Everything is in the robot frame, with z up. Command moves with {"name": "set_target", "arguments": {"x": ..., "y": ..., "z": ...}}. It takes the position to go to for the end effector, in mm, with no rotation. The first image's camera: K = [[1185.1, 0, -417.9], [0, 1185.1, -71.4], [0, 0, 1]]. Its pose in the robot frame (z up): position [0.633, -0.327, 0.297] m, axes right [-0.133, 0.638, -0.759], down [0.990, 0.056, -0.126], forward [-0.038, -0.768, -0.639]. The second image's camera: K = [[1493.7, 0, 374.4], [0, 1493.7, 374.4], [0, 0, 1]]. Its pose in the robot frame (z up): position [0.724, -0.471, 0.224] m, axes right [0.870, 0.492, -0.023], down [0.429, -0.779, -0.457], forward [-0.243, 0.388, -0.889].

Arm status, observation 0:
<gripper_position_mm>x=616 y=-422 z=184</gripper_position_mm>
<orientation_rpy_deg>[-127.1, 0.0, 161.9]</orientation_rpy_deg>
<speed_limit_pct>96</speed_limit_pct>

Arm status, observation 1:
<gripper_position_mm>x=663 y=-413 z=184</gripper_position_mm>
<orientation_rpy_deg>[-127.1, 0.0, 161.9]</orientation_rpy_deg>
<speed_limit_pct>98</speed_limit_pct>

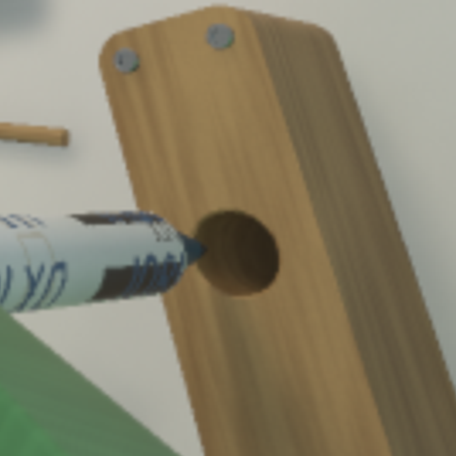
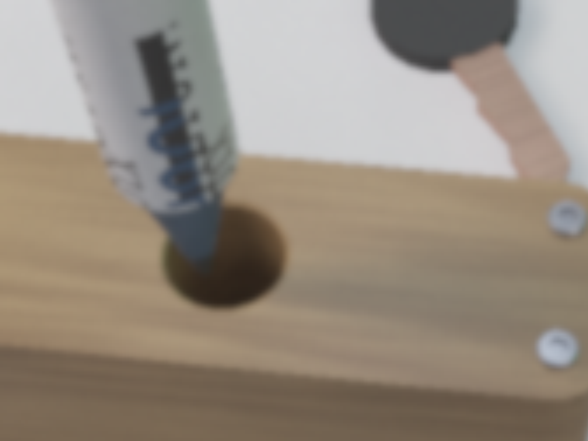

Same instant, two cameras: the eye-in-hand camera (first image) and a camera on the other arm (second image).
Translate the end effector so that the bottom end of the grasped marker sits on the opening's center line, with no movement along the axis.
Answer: {"name": "set_target", "arguments": {"x": 663, "y": -409, "z": 184}}

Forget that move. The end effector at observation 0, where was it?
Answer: x=616 y=-422 z=184

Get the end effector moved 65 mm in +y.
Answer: {"name": "set_target", "arguments": {"x": 663, "y": -348, "z": 184}}
